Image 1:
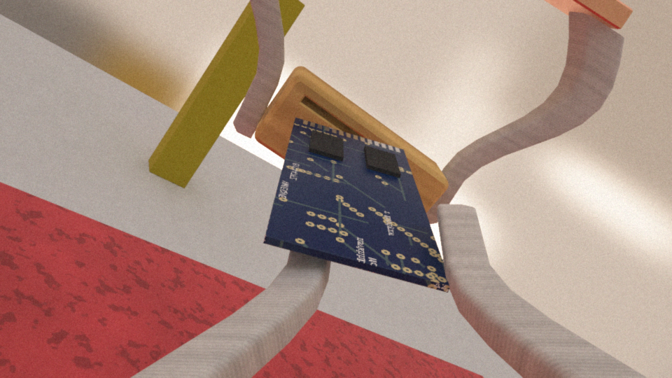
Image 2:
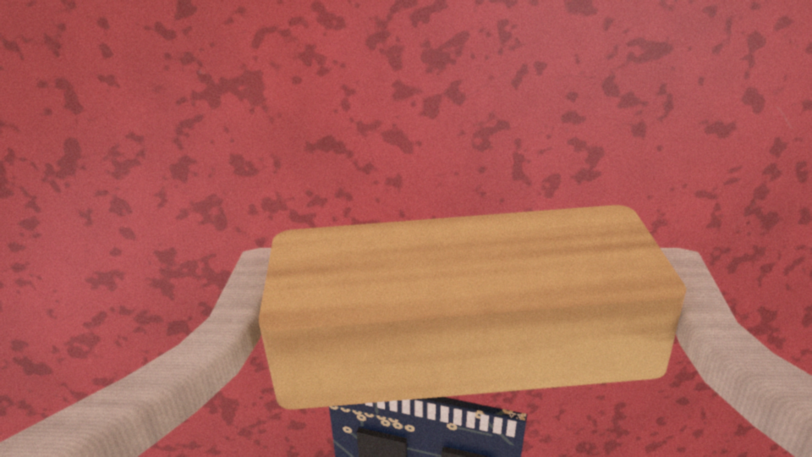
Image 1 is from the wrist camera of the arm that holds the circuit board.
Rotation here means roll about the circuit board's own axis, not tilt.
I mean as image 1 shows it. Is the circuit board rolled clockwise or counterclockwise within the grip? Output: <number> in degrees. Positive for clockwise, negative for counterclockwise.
19.8

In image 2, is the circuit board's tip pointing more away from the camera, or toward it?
Toward

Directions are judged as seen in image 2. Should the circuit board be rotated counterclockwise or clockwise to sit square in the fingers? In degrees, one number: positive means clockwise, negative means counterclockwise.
19.8

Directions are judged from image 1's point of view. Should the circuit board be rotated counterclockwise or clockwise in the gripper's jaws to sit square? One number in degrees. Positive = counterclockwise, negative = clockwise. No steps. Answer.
19.8

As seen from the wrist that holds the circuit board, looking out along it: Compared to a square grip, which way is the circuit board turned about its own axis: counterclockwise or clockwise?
Clockwise
